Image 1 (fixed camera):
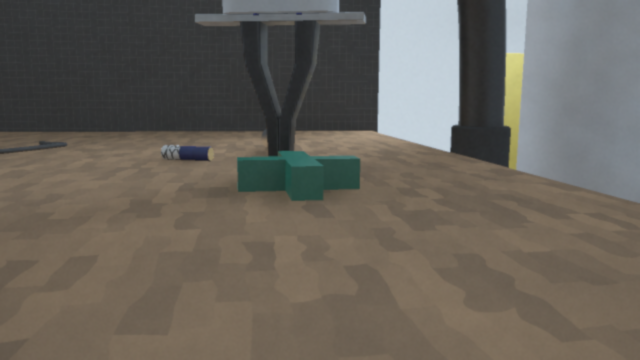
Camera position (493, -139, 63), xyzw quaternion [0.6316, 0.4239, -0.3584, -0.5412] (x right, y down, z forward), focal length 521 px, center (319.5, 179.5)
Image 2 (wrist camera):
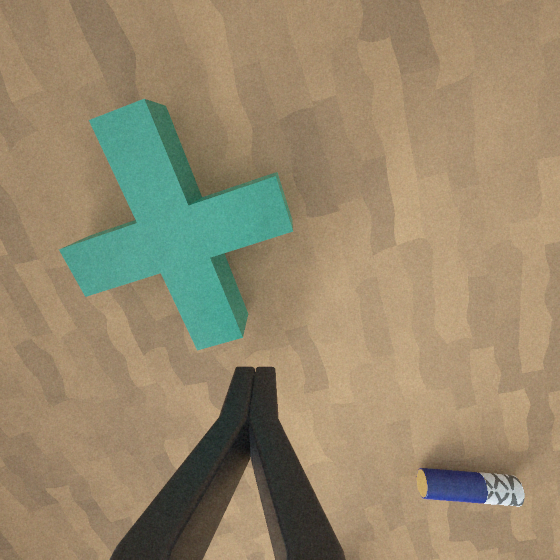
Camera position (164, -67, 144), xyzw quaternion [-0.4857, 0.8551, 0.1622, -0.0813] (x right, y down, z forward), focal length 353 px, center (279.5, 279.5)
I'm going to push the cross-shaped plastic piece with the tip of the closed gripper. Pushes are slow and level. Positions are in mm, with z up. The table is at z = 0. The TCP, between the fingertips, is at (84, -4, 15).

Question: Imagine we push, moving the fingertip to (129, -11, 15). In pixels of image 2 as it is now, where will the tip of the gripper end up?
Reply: (209, 300)

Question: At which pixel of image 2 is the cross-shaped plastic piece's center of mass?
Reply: (182, 233)

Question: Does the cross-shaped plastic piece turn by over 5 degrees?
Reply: No
